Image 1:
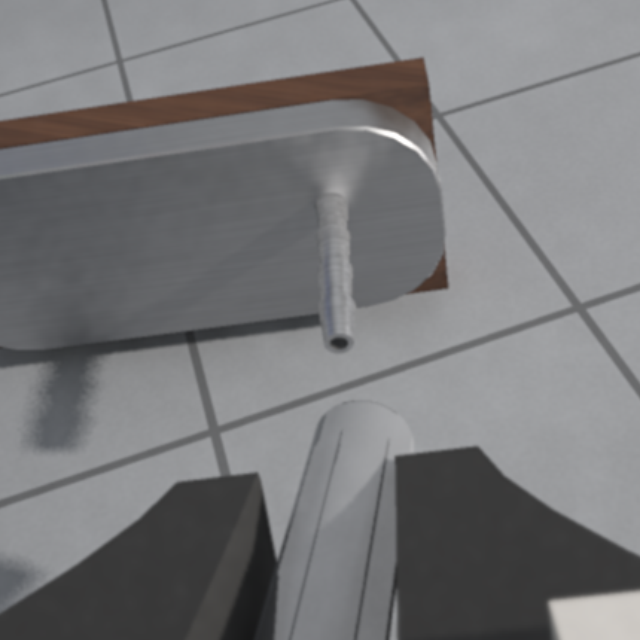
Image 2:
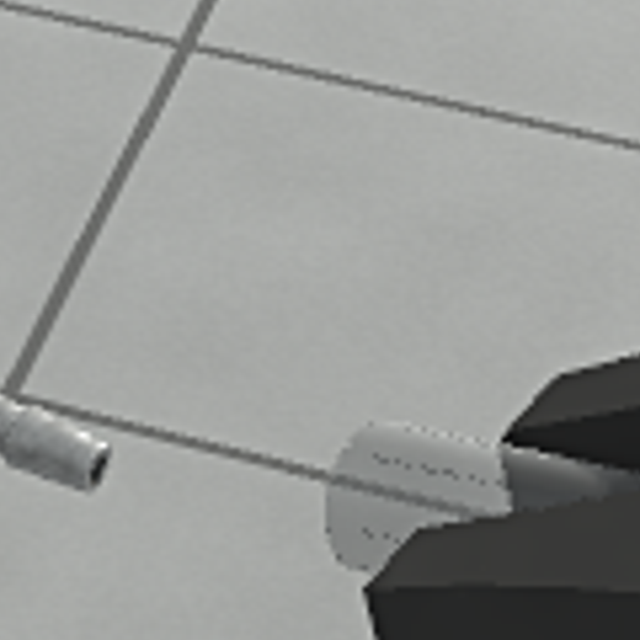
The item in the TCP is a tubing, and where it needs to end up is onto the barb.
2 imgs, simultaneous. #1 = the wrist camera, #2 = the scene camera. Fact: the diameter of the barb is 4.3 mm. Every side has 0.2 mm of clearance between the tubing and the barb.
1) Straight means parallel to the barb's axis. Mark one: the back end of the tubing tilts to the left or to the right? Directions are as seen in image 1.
left
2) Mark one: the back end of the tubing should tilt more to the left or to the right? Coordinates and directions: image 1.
right
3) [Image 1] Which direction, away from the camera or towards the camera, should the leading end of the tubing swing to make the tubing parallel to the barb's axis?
towards
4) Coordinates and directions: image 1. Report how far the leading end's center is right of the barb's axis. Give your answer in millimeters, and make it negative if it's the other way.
1.9
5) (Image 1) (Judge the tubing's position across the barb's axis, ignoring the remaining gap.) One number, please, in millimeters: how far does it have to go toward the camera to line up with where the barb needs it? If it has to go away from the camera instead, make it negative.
-5.2 mm
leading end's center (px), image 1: (364, 440)
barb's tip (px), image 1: (338, 343)
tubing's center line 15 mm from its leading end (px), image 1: (340, 554)
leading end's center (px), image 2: (367, 494)
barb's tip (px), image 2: (98, 470)
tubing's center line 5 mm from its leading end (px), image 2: (435, 510)
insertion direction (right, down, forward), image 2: [-0.80, -0.42, 0.43]
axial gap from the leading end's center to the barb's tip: 17.0 mm
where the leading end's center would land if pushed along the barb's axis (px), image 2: (127, 390)
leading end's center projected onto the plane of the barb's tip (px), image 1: (354, 309)
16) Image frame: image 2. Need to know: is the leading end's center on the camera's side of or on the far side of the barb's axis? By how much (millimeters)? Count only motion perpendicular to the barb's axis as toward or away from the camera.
1.3 mm to the camera's side
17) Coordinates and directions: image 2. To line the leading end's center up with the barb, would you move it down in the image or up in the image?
down
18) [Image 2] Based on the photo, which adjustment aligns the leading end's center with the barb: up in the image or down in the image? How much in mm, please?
5.4 mm down
